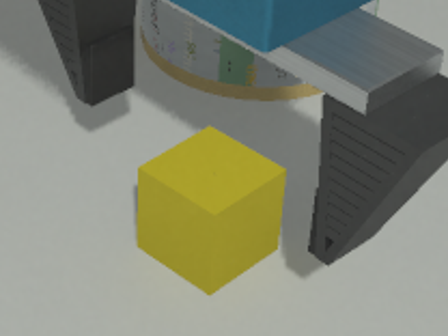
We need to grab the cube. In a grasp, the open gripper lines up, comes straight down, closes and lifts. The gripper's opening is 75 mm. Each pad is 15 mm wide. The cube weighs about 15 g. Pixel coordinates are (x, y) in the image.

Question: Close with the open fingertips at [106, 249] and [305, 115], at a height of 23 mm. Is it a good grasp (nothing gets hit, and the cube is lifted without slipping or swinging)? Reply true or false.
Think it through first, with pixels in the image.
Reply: Way in: clear.
The fingers overlap it by 3 mm from their tips.
Width at the pads: 25 mm
Once gripped, the pads press on it head-on.
Weight: about 15 g
Center of mass: [209, 209], 0 mm horizontally from the middle of where it's gripped
The pads can hold that.
Answer: true
